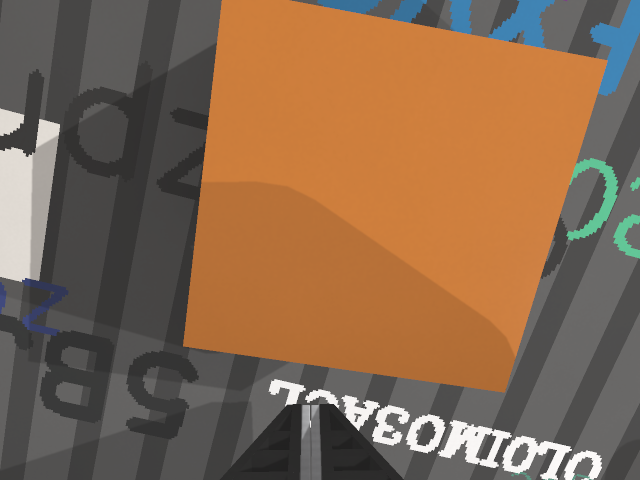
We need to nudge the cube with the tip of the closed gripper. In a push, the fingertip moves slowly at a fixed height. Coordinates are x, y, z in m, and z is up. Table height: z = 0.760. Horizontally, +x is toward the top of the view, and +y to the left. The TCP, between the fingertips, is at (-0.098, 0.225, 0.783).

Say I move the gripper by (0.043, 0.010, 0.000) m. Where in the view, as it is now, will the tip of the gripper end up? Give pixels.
(263, 257)

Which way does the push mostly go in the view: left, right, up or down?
up

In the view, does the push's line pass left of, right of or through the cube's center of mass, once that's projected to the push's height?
Left of it

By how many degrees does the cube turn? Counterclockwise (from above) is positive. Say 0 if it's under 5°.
-8
